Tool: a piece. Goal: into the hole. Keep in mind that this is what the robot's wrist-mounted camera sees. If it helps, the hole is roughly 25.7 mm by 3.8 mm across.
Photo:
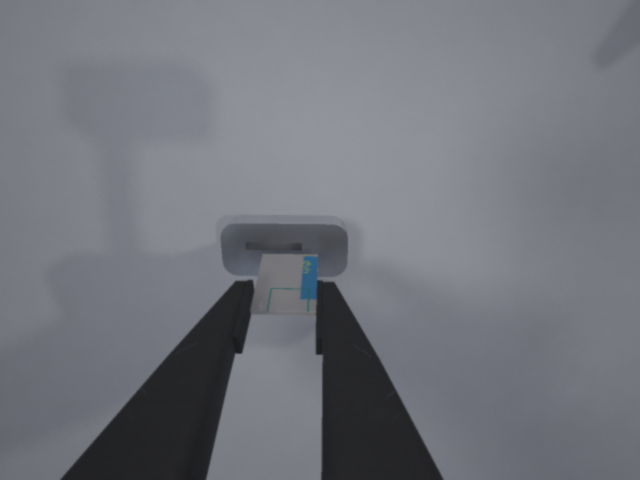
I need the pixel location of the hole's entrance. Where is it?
x=273, y=246
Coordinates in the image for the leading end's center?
x=290, y=255
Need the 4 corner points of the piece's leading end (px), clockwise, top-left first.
x=262, y=253, x=318, y=254, x=318, y=257, x=263, y=257
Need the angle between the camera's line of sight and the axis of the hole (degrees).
21
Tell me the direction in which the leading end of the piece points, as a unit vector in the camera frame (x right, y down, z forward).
[0.02, -0.62, 0.78]
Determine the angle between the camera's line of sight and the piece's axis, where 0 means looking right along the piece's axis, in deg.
41
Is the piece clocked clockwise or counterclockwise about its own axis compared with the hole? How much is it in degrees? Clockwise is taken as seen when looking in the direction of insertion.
0°
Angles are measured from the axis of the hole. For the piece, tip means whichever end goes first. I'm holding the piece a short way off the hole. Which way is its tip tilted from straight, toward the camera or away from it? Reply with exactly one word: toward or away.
toward
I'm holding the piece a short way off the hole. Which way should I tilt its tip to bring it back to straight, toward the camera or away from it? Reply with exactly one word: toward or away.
away
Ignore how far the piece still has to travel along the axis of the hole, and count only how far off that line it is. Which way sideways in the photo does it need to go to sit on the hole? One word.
left
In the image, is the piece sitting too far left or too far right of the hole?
Right
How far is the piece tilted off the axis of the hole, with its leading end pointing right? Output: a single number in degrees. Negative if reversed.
-6
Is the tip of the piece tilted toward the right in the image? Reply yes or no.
no
